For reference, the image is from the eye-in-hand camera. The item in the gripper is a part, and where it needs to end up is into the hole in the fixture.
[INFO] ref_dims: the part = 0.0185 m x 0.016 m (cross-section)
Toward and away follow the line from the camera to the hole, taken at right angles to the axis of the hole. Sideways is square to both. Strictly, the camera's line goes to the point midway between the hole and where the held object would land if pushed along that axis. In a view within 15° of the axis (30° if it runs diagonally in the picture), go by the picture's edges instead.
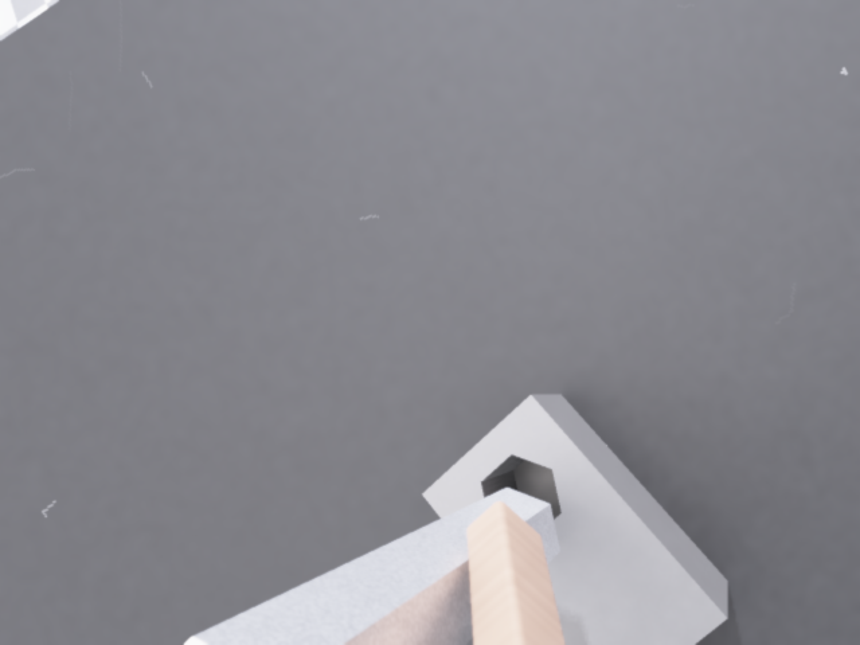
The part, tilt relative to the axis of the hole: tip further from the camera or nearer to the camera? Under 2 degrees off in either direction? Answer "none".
none
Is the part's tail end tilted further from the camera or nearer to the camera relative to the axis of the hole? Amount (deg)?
Further, 1 degree
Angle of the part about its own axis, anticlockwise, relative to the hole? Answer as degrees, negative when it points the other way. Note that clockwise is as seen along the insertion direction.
0
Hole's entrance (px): (520, 497)
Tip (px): (516, 533)
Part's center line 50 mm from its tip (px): (433, 592)
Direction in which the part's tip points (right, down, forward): [0.34, 0.06, 0.94]
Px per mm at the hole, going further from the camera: 4.5
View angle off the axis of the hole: 15 degrees
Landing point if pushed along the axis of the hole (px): (530, 524)
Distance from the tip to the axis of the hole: 6.0 mm
